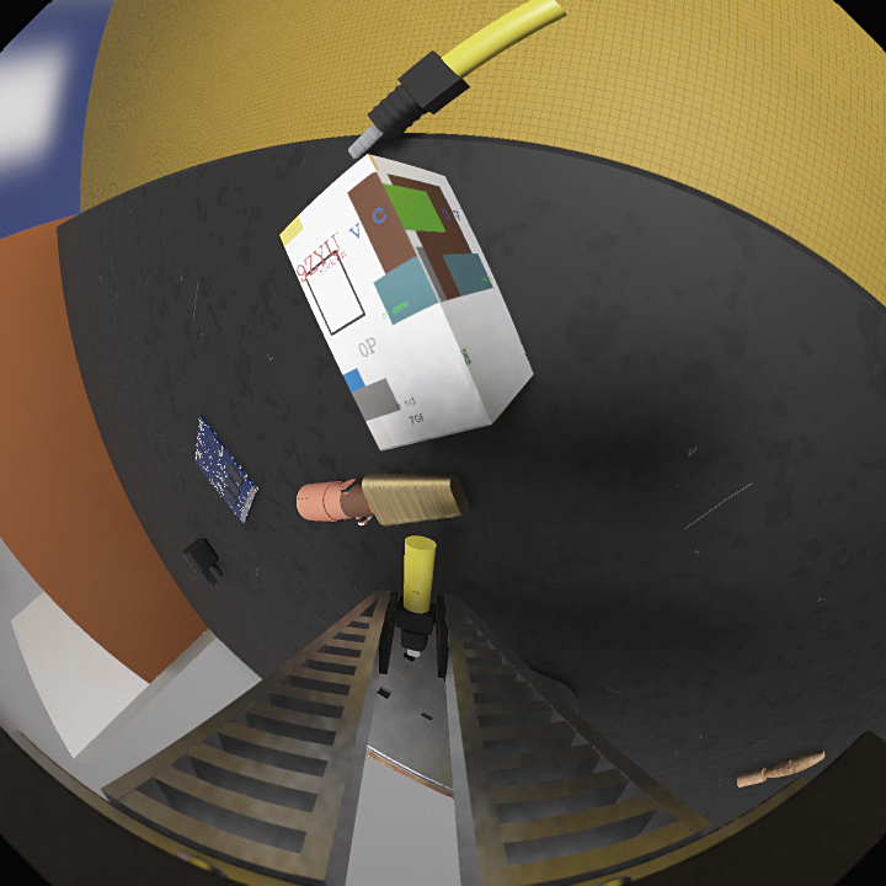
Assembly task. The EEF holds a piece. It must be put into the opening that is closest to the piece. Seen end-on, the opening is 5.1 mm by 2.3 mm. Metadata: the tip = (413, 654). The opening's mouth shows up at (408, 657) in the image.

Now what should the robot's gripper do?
Swing the piece's rear end 5° right and 5° towards the camera, pivoting on its tip. Twist it 15° clockwise, as seen from its rear end. Move the piece 1.5 mm left and 6.1 mm away from the camera. Then slide it straight in.

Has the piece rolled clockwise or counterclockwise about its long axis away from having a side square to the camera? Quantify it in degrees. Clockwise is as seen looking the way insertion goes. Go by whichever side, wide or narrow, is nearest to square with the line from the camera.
Unclear from this view: somewhere between 28° clockwise and 1° counterclockwise. I'd look again from closer, or from another side.

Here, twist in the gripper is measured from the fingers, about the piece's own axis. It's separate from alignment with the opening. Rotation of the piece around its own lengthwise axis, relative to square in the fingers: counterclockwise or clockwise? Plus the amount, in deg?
Hard to tell from this view: somewhere between 38° clockwise and 8° clockwise. A closer look or another angle would help.

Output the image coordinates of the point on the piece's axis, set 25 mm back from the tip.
(415, 618)

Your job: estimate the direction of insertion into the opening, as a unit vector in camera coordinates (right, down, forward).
[-0.16, 0.80, 0.58]

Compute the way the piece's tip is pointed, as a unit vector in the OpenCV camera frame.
[-0.08, 0.87, 0.49]

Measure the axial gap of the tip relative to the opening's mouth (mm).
19.7

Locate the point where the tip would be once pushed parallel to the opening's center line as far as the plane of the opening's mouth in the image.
(409, 671)
